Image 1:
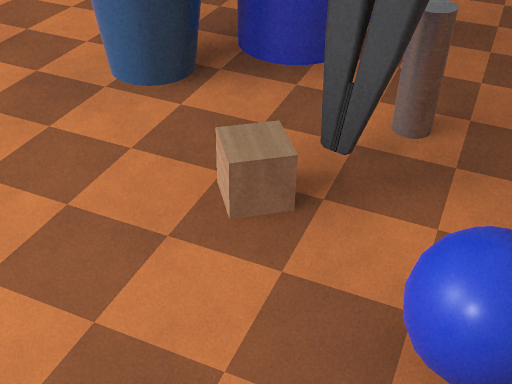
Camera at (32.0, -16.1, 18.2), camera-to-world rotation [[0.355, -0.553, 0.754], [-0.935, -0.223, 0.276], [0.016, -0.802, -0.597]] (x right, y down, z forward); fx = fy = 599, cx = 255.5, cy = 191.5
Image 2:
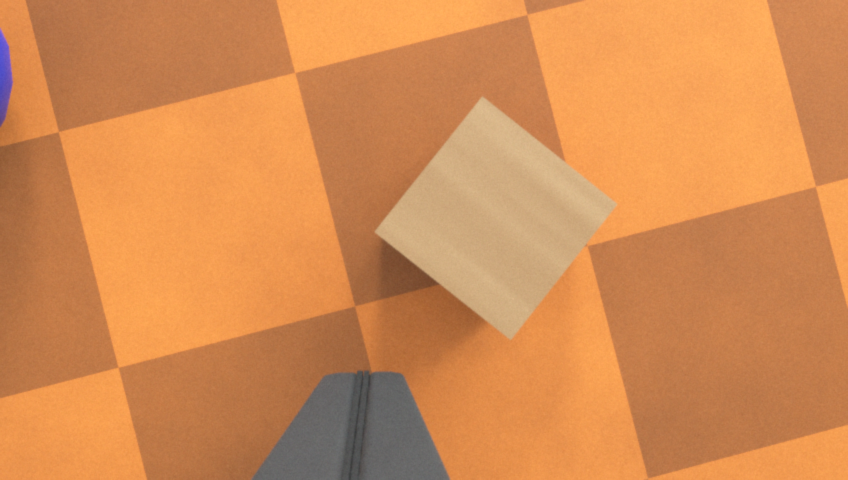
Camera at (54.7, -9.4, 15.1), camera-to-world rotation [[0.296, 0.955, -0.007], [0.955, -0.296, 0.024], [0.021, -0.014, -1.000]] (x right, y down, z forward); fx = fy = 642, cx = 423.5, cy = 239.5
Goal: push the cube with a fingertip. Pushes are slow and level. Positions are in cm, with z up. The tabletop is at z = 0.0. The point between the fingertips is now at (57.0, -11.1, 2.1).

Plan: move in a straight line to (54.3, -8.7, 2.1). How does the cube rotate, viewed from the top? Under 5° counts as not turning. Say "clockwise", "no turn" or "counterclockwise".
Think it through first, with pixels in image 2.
The push goes from (363, 380) to (436, 217).
In image 2, it goes mostly up.
The center of mass is at (486, 221).
The push's line passes left of the center of mass.
Pushing up, left of the center of mass, turns it clockwise.
Answer: clockwise
